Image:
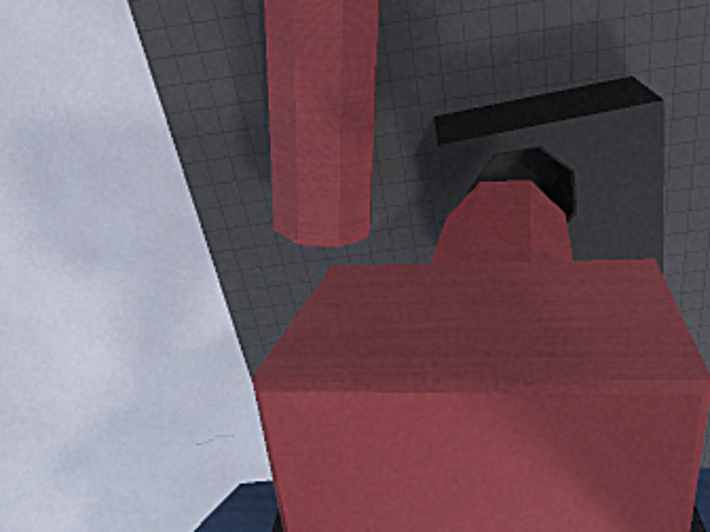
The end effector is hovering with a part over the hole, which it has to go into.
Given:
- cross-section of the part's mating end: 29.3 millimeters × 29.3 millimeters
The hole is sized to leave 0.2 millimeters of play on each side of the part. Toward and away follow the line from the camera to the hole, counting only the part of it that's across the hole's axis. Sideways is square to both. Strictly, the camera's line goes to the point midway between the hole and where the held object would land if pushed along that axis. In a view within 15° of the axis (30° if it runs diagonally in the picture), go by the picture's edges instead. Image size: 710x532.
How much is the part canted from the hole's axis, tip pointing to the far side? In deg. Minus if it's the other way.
8.1
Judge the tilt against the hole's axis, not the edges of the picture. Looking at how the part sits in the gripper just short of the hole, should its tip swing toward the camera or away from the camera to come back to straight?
Its tip should swing 8.1° toward the camera.
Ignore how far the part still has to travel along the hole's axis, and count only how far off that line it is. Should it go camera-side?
No.
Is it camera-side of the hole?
Yes.
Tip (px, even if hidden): (505, 238)
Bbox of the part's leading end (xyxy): [452, 184, 560, 288]
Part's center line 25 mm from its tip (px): (502, 272)
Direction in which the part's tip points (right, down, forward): [0.14, -0.48, 0.87]
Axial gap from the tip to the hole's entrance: 33.5 mm
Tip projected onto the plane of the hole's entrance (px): (492, 193)
